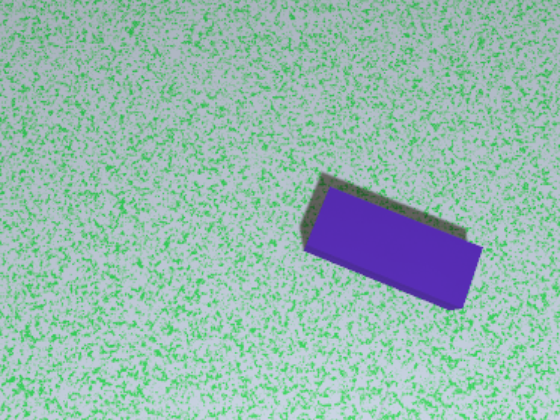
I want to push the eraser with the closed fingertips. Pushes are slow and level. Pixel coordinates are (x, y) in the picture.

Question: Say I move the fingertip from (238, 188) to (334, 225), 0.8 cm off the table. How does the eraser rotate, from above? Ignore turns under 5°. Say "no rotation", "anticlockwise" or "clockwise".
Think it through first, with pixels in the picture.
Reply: In the picture, it goes mostly right.
The center of mass is at (390, 249).
The push's line passes through the center of mass.
Pushing right, through the center of mass, slides it with almost no turn.
Answer: no rotation
